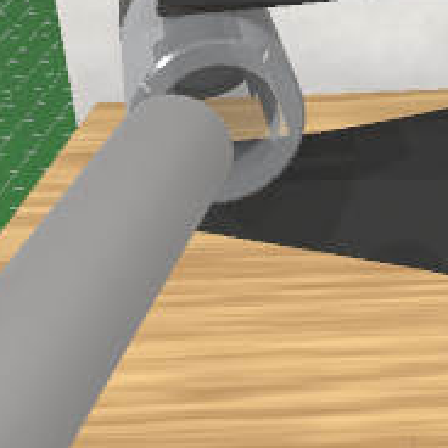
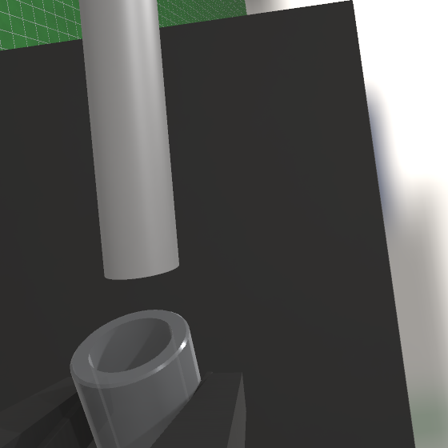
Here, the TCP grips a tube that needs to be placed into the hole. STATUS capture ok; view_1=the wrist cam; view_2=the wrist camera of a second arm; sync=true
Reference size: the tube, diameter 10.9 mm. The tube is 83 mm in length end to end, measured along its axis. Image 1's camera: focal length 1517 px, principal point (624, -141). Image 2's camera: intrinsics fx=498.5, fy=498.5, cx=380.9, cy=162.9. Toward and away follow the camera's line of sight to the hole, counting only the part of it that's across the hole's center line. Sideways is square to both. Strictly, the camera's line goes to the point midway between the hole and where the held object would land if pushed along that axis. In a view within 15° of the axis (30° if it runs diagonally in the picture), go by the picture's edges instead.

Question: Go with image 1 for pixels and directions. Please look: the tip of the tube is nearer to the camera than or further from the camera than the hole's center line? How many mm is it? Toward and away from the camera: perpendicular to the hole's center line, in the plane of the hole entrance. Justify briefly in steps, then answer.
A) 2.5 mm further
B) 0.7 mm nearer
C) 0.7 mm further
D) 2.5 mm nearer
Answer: Image 1: tip at (175, 148), hole at (218, 123)
Image 2: tip at (142, 269), hole at (131, 343)
Let g be the gap along the axis, d the offset away from image 1's camera, and s the offset to the right in image 1
s ≈ -4.4 mm
In image 1 it looks 1.3 mm out along the axis: 0.35 g + 0.94 d + 0.04 s = 1.3
In image 2 it looks 10.3 mm out along the axis: 0.81 g + 0.29 d - 0.51 s = 10.3
Solving: g = 10.8 mm, d = -2.5 mm
Answer: D
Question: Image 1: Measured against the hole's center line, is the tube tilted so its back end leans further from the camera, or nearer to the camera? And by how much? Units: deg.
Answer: 0°
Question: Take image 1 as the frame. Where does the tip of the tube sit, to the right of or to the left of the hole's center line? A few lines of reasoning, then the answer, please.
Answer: Tip at (175, 148), hole at (218, 123)
Gap along the axis ≈ 10.9 mm
Pushed straight in, it lands at (169, 110)
Its miss has a component of 45.7 px to the left
Scale that way ≈ 10.38 px/mm
Offset = 45.7 / 10.38 = 4.4 mm
Answer: Left
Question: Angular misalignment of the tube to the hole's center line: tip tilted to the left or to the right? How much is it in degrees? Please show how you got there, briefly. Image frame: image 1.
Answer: Tip at (175, 148)
30 mm back along its center line: (60, 316)
If it were straight, that would be at (196, 290)
The difference has a component of 139.8 px to the left
At about 14.28 px/mm, that's 139.8 / 14.28 = 9.8 mm
Its back end leans asin(9.8 / 30) = 19° that way, so its tip points to the right
Answer: 19° right
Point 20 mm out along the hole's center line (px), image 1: (236, 199)
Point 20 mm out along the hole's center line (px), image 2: (100, 235)
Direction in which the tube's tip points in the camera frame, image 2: [0.06, 1.00, 0.06]
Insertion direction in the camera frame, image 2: [0.04, 0.93, 0.38]
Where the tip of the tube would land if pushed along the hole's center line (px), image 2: (156, 323)
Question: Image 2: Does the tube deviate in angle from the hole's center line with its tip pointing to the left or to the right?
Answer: Left
